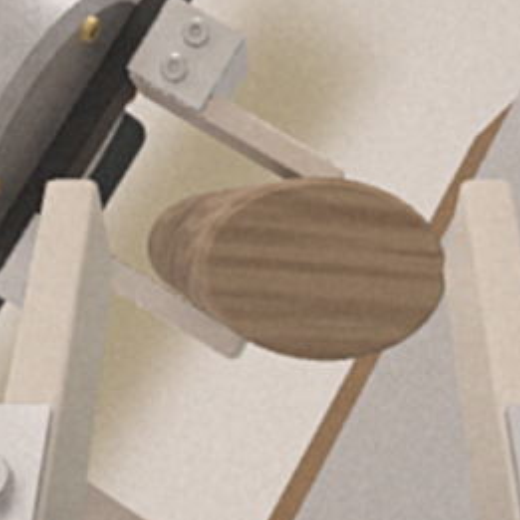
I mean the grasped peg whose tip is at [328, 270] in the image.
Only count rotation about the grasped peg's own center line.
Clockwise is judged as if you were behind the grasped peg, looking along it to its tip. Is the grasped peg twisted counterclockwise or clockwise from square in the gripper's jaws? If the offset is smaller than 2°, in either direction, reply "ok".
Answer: clockwise
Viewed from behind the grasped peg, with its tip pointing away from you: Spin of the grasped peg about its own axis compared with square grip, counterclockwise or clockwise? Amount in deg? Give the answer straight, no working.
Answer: 28° clockwise
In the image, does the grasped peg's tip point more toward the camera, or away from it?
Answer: toward
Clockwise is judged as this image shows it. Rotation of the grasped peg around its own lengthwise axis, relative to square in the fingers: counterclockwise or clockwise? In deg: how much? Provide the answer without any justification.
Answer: 28° counterclockwise
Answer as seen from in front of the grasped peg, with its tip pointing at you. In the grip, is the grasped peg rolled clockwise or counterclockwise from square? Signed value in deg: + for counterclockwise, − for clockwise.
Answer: 28
